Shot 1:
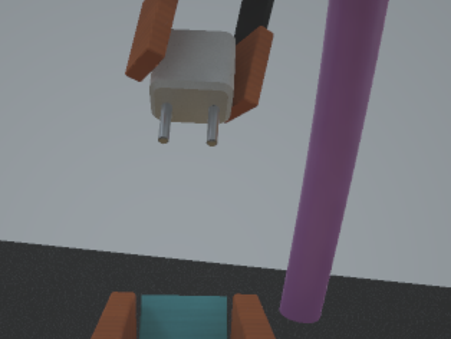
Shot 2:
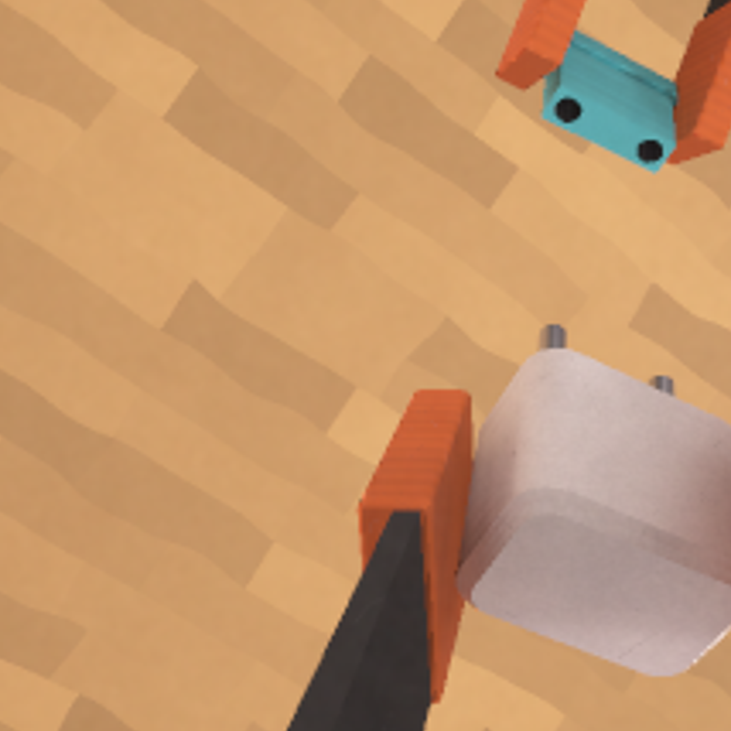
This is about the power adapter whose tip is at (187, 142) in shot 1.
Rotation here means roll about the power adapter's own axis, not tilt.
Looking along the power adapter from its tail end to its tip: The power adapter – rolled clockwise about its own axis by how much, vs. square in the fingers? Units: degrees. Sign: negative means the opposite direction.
30
